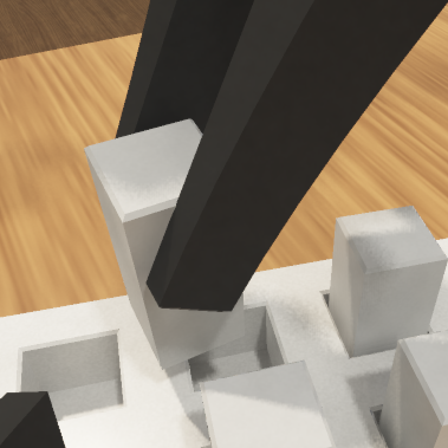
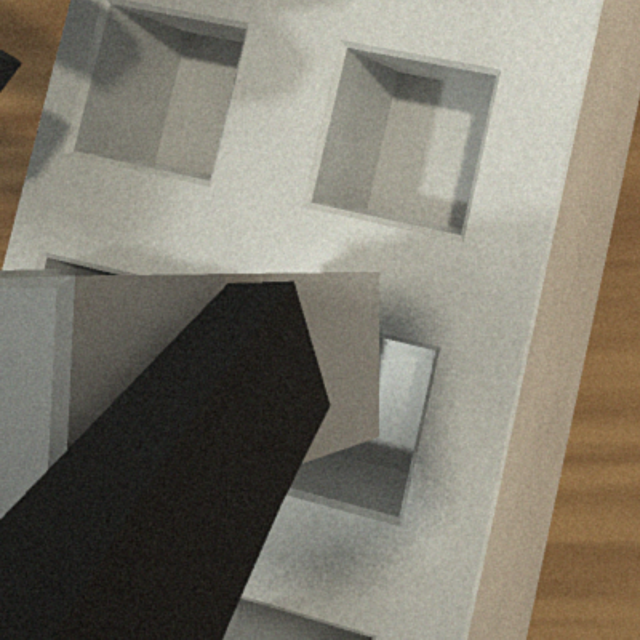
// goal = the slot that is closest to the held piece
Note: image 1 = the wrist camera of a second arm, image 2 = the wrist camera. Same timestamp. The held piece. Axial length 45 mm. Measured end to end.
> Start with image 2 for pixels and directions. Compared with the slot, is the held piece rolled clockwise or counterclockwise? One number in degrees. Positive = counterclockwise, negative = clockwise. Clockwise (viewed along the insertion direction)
14
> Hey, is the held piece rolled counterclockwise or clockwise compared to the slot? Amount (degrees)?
14 degrees counterclockwise
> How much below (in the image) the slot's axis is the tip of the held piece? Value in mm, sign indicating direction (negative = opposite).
-8.5
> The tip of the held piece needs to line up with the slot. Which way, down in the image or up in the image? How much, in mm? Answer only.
8.5 mm down
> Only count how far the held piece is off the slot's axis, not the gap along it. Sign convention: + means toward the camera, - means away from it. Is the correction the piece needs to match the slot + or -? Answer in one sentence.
The correction is -.
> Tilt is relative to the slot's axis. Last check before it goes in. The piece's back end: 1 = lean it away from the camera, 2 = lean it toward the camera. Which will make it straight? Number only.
2
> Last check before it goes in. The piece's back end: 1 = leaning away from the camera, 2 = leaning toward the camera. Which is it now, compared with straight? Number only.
1
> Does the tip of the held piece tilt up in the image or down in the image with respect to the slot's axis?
Down
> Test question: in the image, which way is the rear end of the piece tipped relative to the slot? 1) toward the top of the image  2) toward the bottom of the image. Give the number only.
1
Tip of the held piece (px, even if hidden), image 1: (187, 322)
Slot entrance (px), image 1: (231, 343)
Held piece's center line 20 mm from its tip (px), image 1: (177, 264)
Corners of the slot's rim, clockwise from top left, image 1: (180, 319), (265, 303), (287, 369), (193, 389)
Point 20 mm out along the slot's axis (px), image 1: (225, 286)
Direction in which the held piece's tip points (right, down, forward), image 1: [-0.06, 0.59, 0.81]
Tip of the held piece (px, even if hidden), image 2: (311, 353)
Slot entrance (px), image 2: (338, 415)
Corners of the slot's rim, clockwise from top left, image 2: (282, 315), (433, 351), (396, 519), (244, 477)
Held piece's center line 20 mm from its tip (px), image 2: (194, 371)
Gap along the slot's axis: 11.0 mm
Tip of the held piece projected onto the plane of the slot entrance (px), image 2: (352, 344)
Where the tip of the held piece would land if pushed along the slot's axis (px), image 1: (193, 352)
